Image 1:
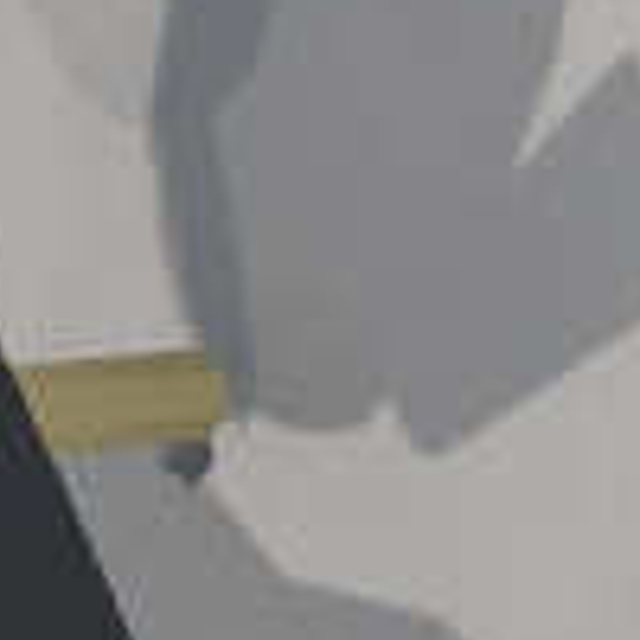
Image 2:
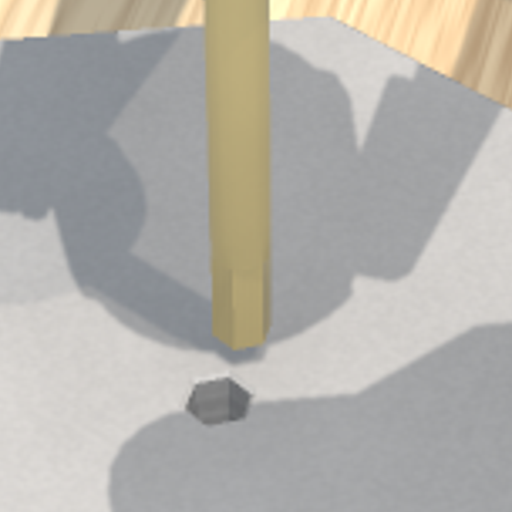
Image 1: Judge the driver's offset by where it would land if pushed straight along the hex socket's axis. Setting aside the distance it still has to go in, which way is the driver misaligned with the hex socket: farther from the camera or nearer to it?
Nearer
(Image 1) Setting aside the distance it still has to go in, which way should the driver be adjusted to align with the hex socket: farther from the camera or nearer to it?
Farther
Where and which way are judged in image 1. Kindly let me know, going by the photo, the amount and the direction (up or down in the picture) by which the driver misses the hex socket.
Up, 2 mm
